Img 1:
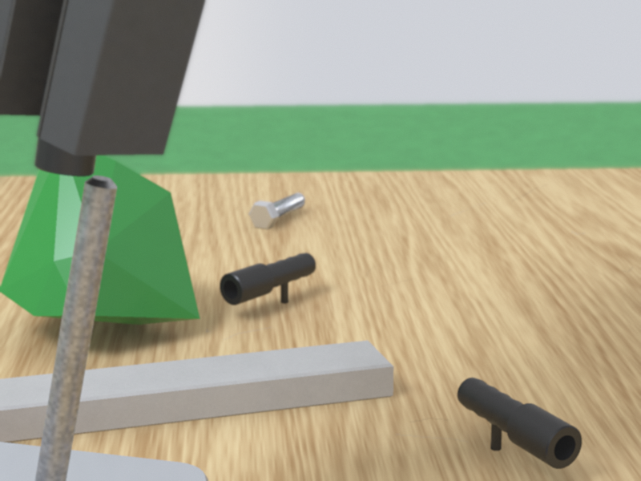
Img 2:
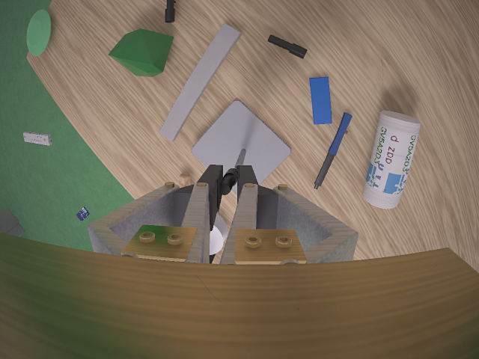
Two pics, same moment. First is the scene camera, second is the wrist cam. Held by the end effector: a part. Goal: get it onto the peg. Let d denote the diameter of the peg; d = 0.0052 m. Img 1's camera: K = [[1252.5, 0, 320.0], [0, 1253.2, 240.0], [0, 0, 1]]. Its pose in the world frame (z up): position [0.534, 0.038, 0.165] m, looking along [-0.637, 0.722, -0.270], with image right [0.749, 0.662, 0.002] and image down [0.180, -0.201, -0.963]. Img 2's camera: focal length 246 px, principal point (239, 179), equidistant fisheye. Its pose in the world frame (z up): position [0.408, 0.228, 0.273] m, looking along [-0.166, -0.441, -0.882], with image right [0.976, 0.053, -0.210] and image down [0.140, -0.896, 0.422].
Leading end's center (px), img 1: (63, 170)
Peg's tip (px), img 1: (102, 178)
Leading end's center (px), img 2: (233, 174)
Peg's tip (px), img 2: (238, 167)
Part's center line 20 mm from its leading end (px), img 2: (228, 182)
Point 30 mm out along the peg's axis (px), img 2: (234, 180)
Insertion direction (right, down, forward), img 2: [0.07, -0.29, 0.96]
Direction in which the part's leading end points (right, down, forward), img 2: [0.12, -0.27, 0.95]
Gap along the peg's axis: 0 mm
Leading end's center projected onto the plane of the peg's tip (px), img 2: (233, 174)
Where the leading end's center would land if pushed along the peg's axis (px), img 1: (63, 172)
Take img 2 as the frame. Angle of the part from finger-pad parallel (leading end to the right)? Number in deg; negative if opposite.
+7
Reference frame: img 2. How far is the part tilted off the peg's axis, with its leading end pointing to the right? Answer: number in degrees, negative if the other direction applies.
+3
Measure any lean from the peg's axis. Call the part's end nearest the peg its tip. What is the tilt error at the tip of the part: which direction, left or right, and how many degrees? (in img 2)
Right, 3°
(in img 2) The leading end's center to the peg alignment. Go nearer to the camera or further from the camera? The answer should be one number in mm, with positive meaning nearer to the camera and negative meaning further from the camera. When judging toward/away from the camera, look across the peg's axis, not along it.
+6
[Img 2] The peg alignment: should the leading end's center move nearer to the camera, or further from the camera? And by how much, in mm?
6 mm nearer
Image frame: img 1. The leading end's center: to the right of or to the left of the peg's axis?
Left
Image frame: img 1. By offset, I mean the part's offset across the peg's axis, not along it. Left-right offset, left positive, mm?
6 mm
